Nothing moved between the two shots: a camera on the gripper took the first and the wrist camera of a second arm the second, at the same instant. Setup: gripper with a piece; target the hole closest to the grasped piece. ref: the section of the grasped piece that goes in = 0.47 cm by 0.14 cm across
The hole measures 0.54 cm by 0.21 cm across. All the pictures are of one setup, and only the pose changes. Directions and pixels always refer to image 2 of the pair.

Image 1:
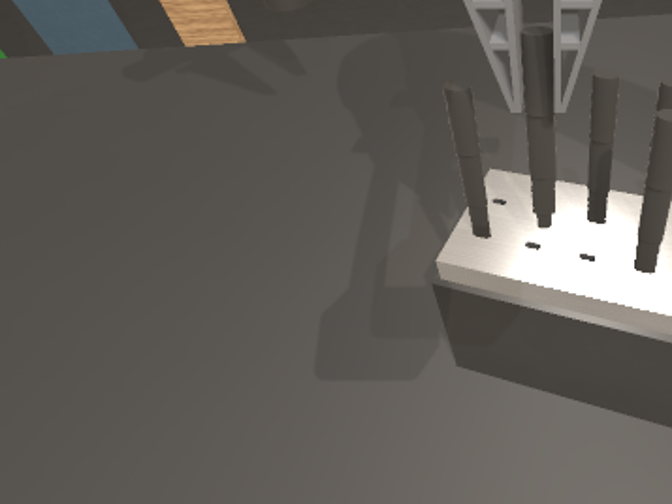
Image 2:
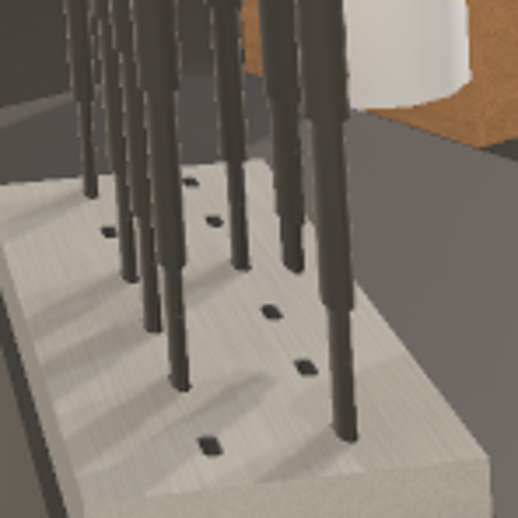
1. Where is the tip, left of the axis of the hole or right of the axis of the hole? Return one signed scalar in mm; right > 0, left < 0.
-1
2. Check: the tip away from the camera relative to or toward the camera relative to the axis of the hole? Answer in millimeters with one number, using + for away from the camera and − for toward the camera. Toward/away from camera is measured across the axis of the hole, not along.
+4
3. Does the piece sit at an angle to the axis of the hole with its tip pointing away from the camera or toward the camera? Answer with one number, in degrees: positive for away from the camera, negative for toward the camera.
0
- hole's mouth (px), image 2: (305, 367)

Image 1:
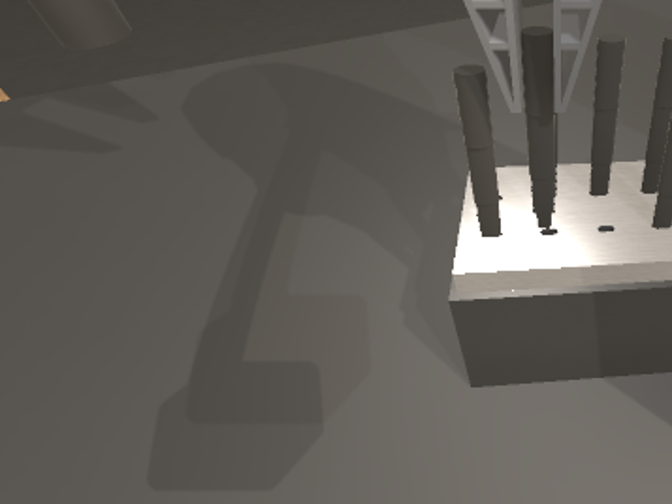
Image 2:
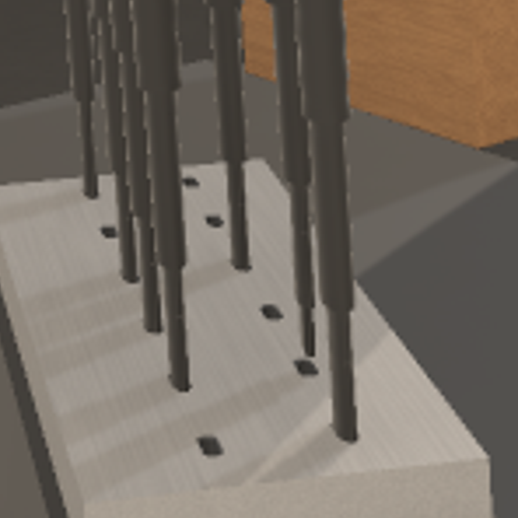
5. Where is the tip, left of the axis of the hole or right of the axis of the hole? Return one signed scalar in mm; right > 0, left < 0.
0
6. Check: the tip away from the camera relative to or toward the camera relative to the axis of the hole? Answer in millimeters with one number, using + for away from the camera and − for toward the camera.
-2
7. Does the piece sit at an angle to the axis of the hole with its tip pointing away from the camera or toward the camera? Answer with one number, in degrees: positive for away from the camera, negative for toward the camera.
+1
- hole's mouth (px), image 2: (305, 367)
